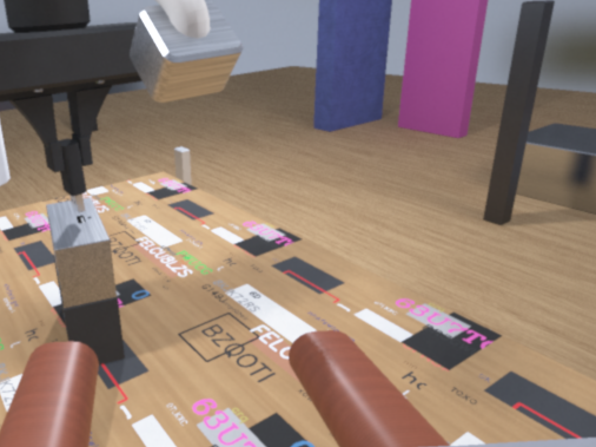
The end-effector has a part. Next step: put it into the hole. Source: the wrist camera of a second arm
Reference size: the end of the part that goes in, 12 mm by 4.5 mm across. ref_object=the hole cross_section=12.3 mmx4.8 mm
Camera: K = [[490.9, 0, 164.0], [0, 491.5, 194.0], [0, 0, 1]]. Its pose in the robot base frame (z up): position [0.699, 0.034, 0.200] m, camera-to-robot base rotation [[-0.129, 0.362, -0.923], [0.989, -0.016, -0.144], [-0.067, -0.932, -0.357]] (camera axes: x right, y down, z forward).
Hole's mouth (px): (81, 219)

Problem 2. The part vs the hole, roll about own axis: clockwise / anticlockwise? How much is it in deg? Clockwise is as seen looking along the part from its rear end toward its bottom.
Can't tell exactly from this view: probably between 4° anticlockwise and 32° anticlockwise. I'd look again from closer, or from another side.

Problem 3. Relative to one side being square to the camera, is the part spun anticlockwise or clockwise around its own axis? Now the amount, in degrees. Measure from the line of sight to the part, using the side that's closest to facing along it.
Can't tell exactly from this view: probably between 6° clockwise and 22° anticlockwise. A closer look or another angle would help.
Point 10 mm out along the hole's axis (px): (79, 204)

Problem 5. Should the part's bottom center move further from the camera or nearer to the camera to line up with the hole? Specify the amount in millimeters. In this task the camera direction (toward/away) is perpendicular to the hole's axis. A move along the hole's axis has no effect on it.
1 mm nearer

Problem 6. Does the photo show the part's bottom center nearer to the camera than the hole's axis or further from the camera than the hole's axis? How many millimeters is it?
1 mm further
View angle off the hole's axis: 67°

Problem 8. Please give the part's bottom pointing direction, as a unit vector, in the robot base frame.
[-0.02, 0.04, -1.00]
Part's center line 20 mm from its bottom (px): (72, 178)
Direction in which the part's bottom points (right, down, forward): [0.11, 0.92, 0.37]

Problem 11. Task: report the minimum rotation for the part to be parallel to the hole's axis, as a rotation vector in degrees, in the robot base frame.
[-2, -1, 0]
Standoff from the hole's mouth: 6 mm
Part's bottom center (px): (78, 209)
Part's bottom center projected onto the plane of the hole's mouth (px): (79, 218)
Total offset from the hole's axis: 2 mm
